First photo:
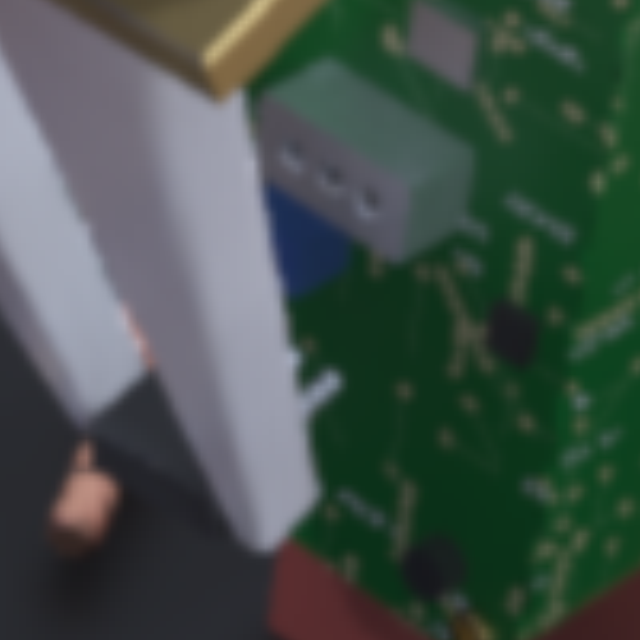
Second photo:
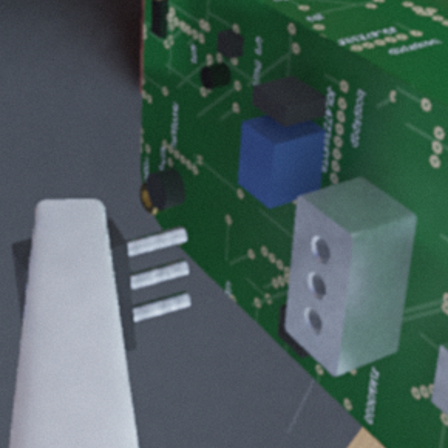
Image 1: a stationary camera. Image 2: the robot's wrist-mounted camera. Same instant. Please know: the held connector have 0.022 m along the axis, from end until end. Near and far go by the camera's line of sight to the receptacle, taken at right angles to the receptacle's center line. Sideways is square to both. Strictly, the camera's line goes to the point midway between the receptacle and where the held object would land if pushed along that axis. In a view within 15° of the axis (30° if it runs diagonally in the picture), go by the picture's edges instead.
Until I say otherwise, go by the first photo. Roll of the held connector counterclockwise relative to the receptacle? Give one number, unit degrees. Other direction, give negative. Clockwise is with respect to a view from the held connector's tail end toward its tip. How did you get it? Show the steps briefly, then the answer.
Across its tip, its midline runs from (244, 331) to (339, 384)
Matched to the receptacle, that would run from (244, 330) to (339, 385)
So it's rolled about 2° counterclockwise
So: 2
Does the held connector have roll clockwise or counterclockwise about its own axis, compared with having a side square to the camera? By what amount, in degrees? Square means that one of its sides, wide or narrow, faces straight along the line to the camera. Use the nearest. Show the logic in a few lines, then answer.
Across its tip, its midline runs from (244, 331) to (339, 384)
Square to the camera, that would run from (250, 312) to (332, 403)
So it's rolled about 33° counterclockwise
So: 33° counterclockwise
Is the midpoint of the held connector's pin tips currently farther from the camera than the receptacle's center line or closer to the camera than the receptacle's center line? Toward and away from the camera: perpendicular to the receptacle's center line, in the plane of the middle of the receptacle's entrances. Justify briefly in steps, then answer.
The first photo: tip at (291, 358), receptacle at (330, 177)
The second photo: tip at (185, 266), receptacle at (317, 286)
Let g be the gap along the axis, d the offset away from the first photo's camera, and s the offset downward in the first photo
s ≈ 13.5 mm
In the first photo it looks 12.0 mm out along the axis: 0.78 g + 0.63 d - 0.01 s = 12.0
In the second photo it looks -7.7 mm across the axis (down is positive): -0.99 d + 0.11 s = -7.7
Solving: g = 8.1 mm, d = 9.3 mm
So: farther
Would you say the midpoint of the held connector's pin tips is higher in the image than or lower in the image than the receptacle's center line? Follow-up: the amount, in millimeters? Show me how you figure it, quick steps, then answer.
Tip at (291, 358), receptacle at (330, 177)
Gap along the axis ≈ 8.2 mm
Pushed straight in, it lands at (347, 325)
Its miss has a component of 136.8 px down in the image
Scale that way ≈ 10.17 px/mm
Offset = 136.8 / 10.17 = 13.5 mm
So: 13.5 mm lower
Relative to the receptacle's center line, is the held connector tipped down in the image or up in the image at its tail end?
down
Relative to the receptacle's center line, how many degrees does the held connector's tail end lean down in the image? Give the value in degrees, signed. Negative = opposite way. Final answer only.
10
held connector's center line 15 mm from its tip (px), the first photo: (194, 444)
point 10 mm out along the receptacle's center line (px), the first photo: (260, 216)
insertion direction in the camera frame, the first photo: [0.74, -0.35, 0.58]
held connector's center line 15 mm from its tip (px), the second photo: (75, 297)
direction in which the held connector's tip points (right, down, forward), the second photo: [0.95, -0.20, 0.24]
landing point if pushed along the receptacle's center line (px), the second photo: (237, 249)
